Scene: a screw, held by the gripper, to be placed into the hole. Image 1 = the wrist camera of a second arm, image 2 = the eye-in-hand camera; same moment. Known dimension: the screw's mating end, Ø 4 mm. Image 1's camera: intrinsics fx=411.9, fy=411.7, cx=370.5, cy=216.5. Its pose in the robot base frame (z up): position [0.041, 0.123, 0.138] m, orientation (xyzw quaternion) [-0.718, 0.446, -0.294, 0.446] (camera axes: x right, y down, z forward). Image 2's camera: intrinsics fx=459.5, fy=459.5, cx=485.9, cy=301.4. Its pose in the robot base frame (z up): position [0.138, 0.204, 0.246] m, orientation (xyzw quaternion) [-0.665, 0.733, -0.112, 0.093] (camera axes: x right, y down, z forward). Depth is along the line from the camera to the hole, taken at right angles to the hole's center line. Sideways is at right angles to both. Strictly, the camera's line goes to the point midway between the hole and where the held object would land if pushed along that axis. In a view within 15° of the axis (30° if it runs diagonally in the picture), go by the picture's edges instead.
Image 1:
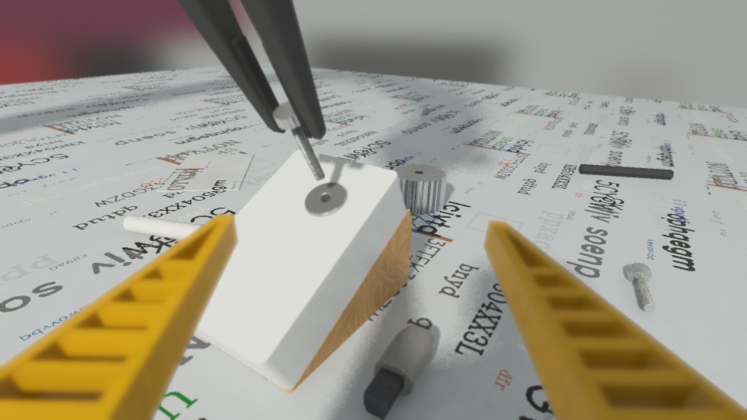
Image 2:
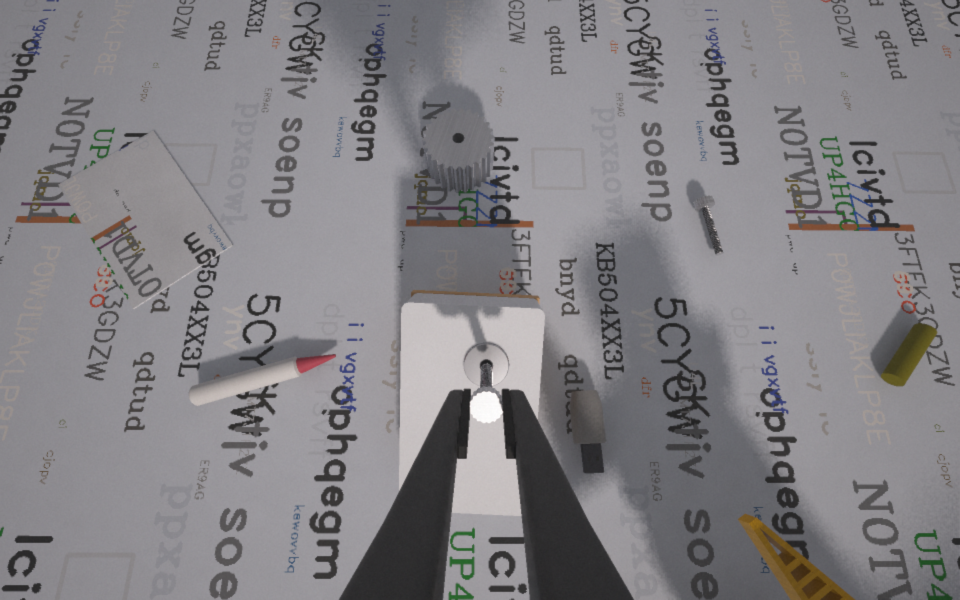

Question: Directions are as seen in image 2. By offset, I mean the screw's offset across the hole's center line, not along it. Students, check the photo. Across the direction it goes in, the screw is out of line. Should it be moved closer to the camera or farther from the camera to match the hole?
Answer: Farther
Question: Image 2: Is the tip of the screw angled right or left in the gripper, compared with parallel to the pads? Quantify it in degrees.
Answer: 0°
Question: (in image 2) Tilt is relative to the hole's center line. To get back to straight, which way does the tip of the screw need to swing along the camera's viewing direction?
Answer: Away from the camera
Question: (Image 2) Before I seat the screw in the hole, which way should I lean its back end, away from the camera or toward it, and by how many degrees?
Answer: Toward the camera, by 2 degrees.
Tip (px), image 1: x=320, y=177
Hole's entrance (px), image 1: x=325, y=197
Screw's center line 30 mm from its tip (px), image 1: x=287, y=110
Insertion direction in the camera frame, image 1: [0.23, 0.65, 0.73]
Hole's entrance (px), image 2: x=486, y=365
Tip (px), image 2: x=486, y=368
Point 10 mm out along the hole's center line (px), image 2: x=486, y=374
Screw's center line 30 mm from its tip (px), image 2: x=486, y=407
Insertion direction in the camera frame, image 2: [0.01, -0.18, 0.98]
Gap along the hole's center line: 9 mm
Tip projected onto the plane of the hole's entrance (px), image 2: x=486, y=360
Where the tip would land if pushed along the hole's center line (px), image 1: x=327, y=194
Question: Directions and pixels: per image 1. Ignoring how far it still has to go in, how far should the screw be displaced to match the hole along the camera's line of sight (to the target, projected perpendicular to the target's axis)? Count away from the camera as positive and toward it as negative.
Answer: -1 mm
